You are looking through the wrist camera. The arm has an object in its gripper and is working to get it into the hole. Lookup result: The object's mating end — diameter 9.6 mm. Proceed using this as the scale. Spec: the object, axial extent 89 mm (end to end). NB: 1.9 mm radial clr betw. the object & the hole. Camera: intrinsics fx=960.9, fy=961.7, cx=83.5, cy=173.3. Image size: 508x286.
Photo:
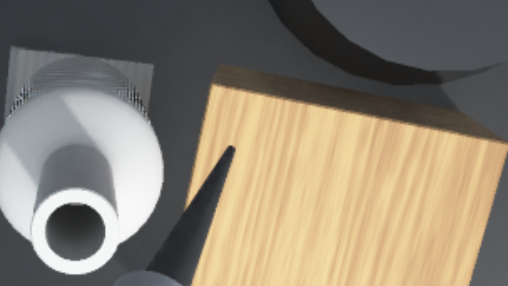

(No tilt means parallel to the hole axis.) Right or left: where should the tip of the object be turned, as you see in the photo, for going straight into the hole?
left
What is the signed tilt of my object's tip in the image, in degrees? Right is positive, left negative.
22°
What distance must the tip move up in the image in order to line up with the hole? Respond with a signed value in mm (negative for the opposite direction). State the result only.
-18.6
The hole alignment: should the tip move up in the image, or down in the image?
Down
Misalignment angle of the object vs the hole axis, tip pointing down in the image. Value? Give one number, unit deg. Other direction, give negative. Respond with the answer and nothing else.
-23
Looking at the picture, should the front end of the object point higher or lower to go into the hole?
lower
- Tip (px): (231, 149)
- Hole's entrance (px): (75, 231)
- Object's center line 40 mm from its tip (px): (172, 269)
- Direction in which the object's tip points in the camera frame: [0.38, -0.56, 0.74]
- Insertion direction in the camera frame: [0.00, -0.22, 0.98]
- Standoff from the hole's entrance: 1.5 mm
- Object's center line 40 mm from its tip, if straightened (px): (266, 194)
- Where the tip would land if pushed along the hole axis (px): (230, 147)
